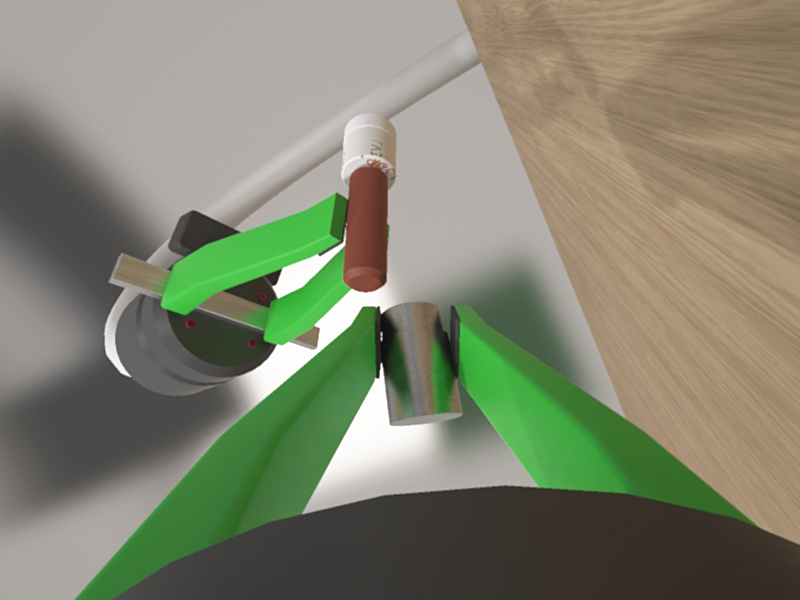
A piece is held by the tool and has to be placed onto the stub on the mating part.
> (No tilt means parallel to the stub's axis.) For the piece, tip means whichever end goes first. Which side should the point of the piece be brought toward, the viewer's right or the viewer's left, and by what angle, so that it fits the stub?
The viewer's right, 7°
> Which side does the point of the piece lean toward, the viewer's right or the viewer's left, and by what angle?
The viewer's left, 7°
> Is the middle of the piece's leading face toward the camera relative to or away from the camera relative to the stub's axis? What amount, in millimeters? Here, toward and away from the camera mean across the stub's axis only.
1.0 mm away
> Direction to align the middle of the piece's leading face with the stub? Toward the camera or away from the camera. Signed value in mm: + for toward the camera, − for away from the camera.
1.0
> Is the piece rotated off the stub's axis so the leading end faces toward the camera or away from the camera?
Toward
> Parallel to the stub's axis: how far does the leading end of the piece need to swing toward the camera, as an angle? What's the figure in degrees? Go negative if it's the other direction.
-8
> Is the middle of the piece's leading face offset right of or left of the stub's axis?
Right
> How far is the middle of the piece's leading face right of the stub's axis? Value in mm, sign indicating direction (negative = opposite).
15.4
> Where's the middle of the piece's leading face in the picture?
(409, 313)
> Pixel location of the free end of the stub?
(364, 284)
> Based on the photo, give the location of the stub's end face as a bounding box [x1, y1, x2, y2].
[348, 275, 381, 292]
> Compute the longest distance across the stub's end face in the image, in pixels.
33
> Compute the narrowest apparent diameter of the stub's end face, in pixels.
18
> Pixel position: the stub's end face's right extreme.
(381, 284)
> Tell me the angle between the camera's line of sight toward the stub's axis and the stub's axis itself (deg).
58
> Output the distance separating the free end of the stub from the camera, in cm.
15.1 cm
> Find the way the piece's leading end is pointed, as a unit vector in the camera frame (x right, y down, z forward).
[-0.13, -0.92, 0.37]
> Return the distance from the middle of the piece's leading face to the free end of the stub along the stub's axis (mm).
10.7
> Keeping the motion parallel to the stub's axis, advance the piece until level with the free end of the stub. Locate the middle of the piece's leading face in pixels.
(409, 286)
